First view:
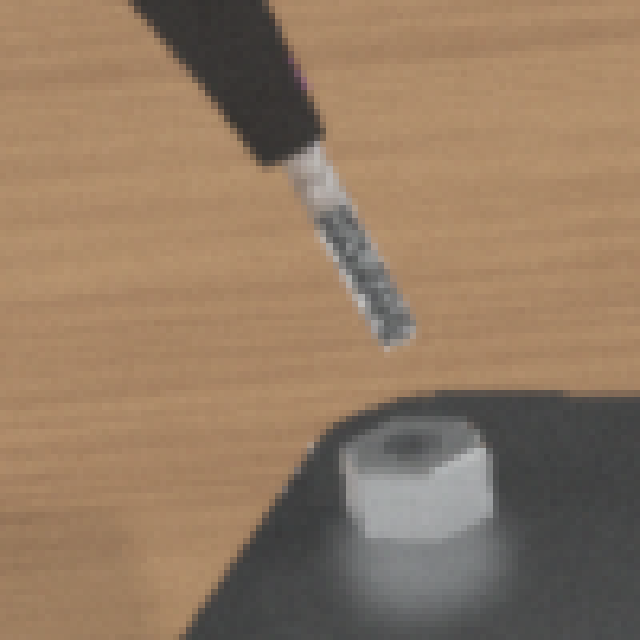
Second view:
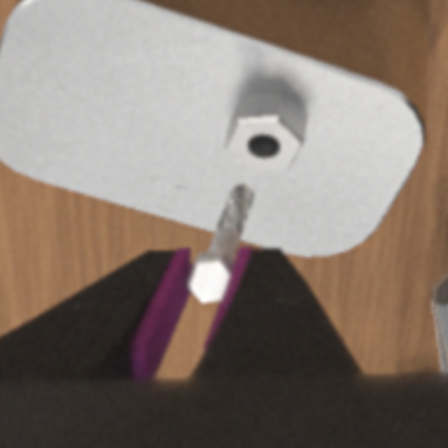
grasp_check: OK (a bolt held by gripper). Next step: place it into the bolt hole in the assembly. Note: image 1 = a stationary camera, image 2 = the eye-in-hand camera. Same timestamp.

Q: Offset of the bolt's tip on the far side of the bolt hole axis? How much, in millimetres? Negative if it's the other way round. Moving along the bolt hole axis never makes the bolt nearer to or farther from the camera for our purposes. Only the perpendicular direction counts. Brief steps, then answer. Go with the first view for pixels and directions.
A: The first view: leading end at (398, 335), bolt hole at (413, 443)
The second view: leading end at (242, 194), bolt hole at (263, 146)
Let g be the gap along the axis, d the offset away from the first view's camera, and s the offset to the right in the first view
s ≈ -0.3 mm
In the first view it looks 7.4 mm out along the axis: 0.91 g + 0.41 d = 7.4
In the second view it looks -1.5 mm across the axis (right is positive): 1.0 d + 0.09 s = -1.5
Solving: g = 8.8 mm, d = -1.5 mm
=> -1.5
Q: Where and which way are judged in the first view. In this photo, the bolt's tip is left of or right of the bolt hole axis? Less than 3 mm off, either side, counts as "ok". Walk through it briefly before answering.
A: Leading end at (398, 335), bolt hole at (413, 443)
Gap along the axis ≈ 8.8 mm
Pushed straight in, it lands at (410, 453)
Its miss has a component of 4.2 px left
Scale that way ≈ 14.65 px/mm
Offset = 4.2 / 14.65 = 0.3 mm
=> ok
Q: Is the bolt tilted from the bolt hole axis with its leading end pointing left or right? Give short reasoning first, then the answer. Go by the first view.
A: Leading end at (398, 335)
10 mm back along its center line: (333, 215)
If it were straight, that would be at (385, 200)
The difference has a component of 53.1 px left
At about 14.93 px/mm, that's 53.1 / 14.93 = 3.6 mm
Its tail end leans asin(3.6 / 10) = 21° that way, so its leading end points right
=> Right
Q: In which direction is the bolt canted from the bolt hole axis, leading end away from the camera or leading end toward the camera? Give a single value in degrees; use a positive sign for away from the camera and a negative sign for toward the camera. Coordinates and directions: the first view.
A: 2
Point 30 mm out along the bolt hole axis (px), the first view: (373, 37)
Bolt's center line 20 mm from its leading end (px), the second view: (212, 278)
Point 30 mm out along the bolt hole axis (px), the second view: (228, 346)
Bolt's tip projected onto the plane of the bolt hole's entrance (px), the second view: (252, 143)
